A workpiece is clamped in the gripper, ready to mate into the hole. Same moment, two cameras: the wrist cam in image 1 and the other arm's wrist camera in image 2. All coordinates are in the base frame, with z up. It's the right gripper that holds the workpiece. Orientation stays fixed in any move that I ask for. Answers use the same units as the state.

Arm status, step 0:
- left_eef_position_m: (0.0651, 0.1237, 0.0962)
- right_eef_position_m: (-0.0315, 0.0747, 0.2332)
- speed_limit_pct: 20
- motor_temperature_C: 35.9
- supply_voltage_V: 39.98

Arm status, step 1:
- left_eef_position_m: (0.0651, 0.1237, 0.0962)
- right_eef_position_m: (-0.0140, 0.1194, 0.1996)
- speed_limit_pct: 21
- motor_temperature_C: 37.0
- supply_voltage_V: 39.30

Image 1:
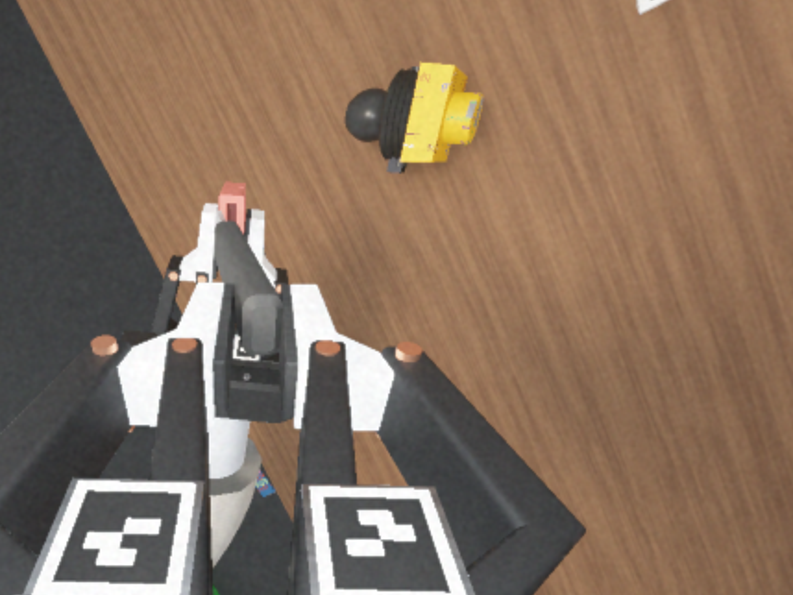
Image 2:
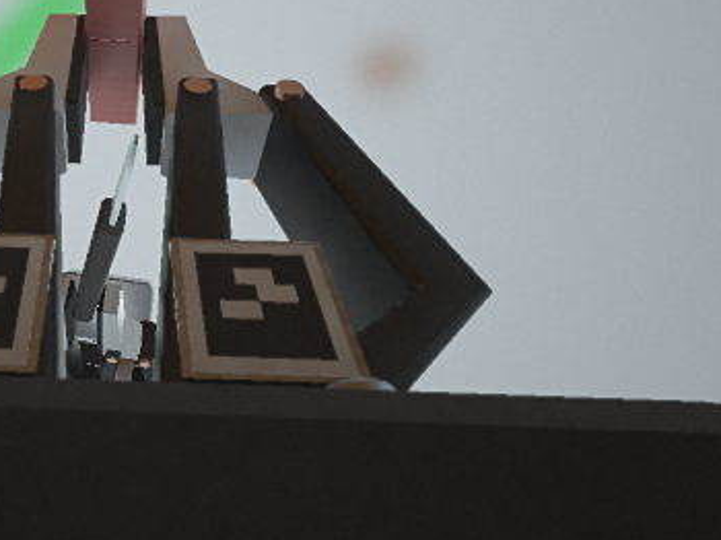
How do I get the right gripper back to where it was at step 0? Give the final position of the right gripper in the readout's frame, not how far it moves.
(-0.0315, 0.0747, 0.2332)
